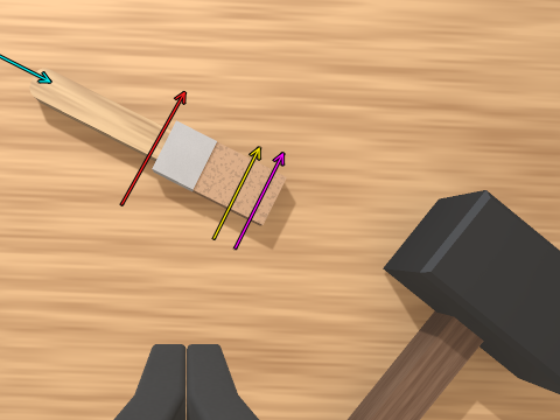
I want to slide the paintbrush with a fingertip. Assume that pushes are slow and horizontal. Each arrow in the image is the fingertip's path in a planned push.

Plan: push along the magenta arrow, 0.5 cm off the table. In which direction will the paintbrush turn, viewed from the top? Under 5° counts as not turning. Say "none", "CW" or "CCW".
CCW
